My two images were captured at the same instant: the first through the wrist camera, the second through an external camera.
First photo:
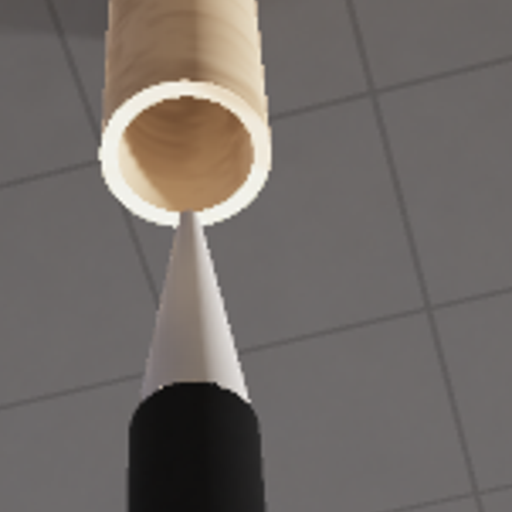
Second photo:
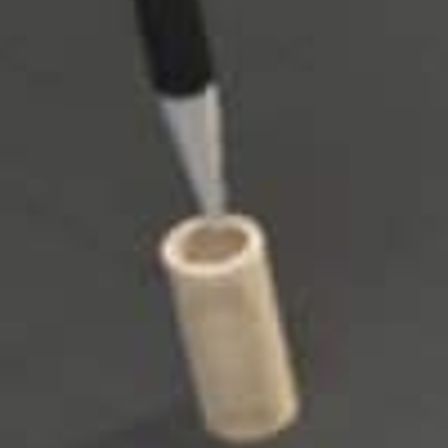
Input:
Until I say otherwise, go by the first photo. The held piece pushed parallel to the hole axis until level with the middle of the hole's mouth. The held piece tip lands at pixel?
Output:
(188,187)

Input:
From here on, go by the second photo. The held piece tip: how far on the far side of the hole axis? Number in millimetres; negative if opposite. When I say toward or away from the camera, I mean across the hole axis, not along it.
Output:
-4.2

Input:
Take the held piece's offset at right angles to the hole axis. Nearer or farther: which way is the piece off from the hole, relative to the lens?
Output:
Nearer

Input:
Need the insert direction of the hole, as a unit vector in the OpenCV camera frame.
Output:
[0.02, 0.74, 0.68]

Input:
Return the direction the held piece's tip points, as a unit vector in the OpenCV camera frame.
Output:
[0.02, 0.74, 0.68]

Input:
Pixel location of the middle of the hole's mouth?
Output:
(212,244)

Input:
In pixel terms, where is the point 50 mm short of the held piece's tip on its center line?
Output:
(173,31)

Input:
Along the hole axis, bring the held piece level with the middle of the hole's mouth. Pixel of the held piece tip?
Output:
(223,253)

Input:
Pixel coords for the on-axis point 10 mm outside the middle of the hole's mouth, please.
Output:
(203,207)

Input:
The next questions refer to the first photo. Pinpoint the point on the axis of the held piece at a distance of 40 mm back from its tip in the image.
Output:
(194,448)

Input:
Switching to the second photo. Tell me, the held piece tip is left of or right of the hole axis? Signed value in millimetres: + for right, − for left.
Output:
+1.8

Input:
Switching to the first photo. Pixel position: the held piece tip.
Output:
(188,218)

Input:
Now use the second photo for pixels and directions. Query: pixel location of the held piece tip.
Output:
(217,229)

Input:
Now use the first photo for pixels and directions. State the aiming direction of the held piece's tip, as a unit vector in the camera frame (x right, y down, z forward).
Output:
[-0.01, -0.52, 0.86]

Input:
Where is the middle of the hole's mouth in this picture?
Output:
(185,155)
